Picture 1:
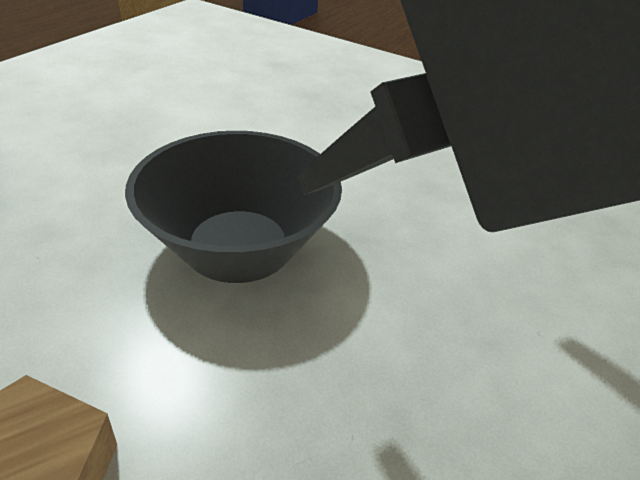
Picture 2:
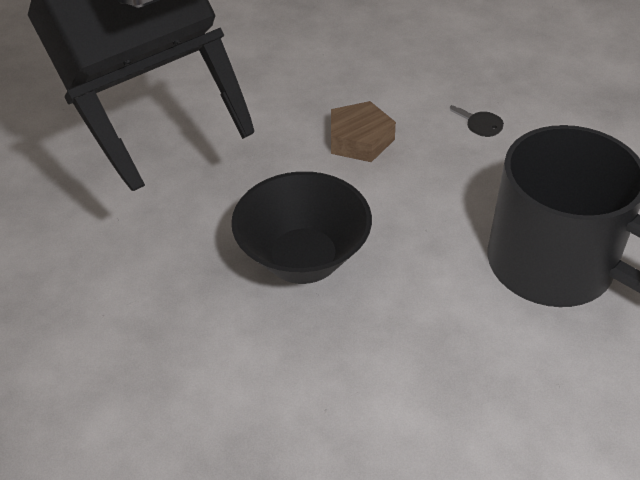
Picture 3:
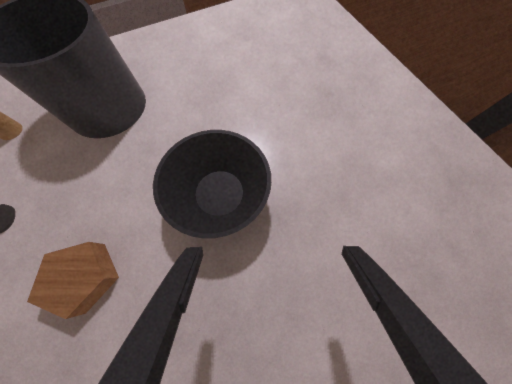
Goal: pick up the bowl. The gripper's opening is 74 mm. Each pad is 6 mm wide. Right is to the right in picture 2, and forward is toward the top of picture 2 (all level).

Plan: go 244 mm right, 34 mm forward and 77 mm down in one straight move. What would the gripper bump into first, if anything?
The bowl
